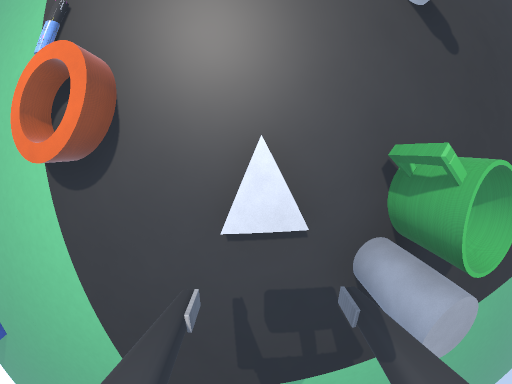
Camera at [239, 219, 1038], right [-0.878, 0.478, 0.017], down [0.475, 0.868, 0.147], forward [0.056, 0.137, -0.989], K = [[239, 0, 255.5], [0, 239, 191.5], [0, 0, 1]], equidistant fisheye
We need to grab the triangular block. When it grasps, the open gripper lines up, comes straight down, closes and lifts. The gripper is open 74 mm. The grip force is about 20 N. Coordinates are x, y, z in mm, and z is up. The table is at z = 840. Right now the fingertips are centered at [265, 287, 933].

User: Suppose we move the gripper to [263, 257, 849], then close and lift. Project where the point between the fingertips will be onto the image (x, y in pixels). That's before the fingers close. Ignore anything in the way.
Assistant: [248, 212]

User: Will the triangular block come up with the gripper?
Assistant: No.
